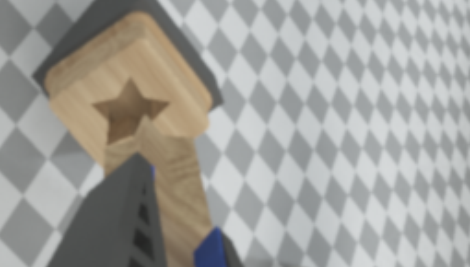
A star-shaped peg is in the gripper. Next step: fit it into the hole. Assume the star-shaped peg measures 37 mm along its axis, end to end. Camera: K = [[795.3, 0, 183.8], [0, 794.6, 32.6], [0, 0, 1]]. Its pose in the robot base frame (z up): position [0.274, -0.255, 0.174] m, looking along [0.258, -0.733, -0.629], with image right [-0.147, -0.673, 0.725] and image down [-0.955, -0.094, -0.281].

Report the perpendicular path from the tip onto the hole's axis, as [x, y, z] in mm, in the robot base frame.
[-1.8, 2.0, -3.9]

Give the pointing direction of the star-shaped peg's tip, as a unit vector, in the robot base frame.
[0.57, -0.60, -0.56]

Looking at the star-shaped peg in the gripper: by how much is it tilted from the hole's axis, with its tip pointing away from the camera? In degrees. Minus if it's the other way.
0.0

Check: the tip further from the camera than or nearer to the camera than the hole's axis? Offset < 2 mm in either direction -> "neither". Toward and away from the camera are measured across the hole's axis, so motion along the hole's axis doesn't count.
nearer

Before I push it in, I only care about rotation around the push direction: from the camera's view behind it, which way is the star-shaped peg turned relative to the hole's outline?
Counterclockwise

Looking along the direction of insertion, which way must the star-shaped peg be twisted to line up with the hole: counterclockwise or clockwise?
clockwise

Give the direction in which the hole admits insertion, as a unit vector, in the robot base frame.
[0.57, -0.60, -0.56]
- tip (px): (150, 155)
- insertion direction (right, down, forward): [-0.09, -0.33, 0.94]
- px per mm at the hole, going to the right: 3.8
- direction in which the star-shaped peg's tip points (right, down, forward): [-0.09, -0.33, 0.94]
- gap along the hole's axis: 27.8 mm
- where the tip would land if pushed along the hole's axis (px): (145, 105)
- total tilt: 0.0°
